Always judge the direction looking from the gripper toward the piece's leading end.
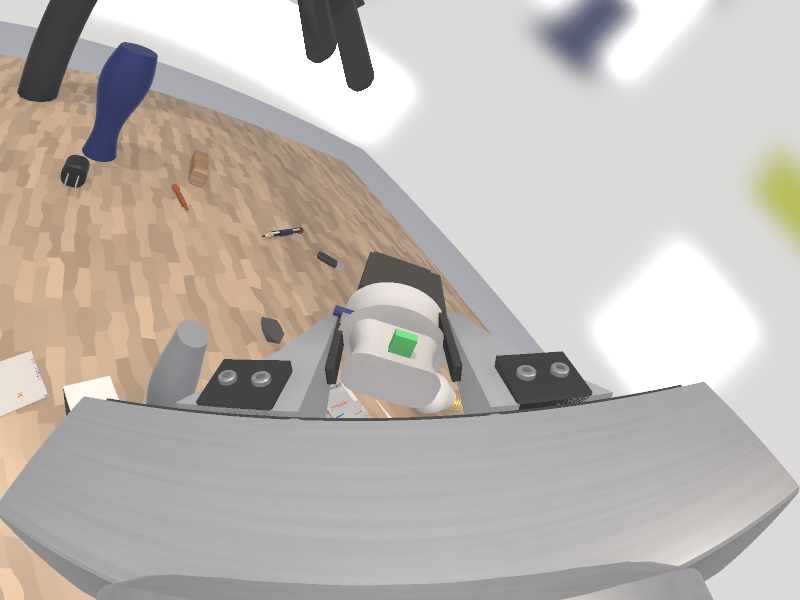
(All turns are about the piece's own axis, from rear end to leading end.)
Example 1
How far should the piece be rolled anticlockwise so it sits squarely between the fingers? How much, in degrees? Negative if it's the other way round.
20
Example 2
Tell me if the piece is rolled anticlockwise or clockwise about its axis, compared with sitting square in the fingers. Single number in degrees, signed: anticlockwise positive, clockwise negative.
-20
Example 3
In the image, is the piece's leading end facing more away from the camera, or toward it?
Away
